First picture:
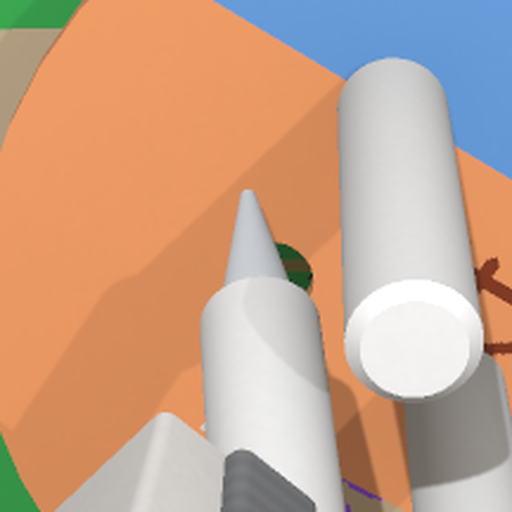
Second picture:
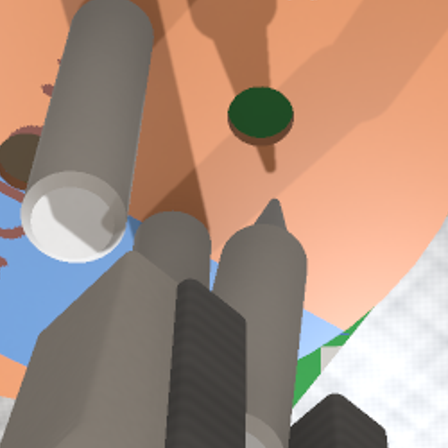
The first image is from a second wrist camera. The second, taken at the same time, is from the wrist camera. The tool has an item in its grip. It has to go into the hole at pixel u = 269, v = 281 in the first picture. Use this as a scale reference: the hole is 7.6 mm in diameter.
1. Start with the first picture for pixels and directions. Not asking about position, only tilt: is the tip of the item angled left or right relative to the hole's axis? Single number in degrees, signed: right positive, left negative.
-4.8

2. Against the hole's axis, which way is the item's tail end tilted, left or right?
right

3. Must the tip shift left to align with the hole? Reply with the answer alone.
no

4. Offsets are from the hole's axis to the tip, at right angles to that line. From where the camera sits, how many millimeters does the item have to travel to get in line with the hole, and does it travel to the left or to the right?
2.2 mm, to the right

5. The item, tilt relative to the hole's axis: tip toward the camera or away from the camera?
toward

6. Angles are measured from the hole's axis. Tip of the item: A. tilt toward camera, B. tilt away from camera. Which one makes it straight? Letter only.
B

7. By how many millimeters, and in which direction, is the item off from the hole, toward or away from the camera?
9.5 mm toward the camera
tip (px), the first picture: (248, 195)
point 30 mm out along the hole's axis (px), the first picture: (262, 464)
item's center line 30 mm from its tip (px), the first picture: (269, 424)
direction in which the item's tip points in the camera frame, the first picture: [-0.10, -0.61, 0.79]
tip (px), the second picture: (274, 203)
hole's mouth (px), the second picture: (260, 116)
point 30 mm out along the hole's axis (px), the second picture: (261, 253)
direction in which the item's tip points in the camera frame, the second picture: [0.05, -0.35, 0.93]
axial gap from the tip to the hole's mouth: 3.1 mm
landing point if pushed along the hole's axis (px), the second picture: (274, 190)
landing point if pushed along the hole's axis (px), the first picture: (249, 180)

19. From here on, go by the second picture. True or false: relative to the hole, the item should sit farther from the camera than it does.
False

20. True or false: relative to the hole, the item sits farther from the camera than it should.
True

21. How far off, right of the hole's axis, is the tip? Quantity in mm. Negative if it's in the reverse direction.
1.5

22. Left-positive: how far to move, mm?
1.5 mm
